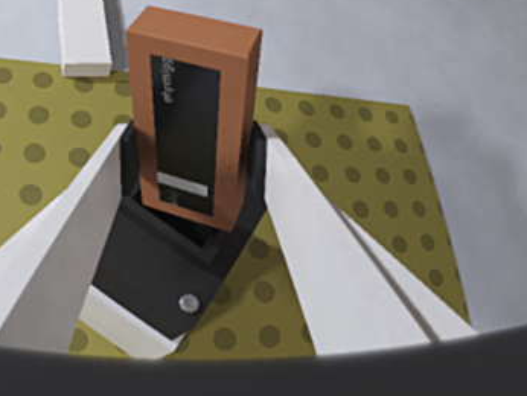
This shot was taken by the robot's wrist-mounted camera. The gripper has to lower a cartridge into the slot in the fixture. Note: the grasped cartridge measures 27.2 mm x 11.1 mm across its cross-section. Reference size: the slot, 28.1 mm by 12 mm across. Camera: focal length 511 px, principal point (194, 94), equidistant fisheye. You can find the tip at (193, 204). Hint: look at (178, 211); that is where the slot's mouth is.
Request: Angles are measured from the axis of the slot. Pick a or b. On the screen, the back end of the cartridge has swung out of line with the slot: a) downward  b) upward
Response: b

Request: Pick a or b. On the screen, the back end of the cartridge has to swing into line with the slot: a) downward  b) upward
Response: a

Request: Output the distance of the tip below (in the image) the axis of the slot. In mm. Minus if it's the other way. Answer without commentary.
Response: 1.7

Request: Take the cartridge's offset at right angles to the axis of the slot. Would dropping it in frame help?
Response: No

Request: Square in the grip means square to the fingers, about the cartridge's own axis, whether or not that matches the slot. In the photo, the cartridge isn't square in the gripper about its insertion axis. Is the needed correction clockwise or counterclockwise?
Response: Counterclockwise

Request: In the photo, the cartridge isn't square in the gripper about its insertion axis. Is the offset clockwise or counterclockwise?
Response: Clockwise

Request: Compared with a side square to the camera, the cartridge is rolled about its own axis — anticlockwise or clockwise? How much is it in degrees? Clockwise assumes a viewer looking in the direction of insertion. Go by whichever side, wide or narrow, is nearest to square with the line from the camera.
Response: 20.9° clockwise

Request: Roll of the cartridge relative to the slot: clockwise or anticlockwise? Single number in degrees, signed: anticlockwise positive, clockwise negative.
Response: 8.8

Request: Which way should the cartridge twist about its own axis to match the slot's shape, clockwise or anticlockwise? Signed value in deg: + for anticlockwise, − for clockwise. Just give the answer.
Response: -8.8

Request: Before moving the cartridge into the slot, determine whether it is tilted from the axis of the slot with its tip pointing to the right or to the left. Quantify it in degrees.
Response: 15.3° right

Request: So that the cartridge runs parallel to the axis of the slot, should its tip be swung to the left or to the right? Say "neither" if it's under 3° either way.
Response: left
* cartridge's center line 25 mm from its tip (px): (193, 146)
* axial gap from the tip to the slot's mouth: 9.9 mm
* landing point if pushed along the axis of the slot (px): (184, 216)
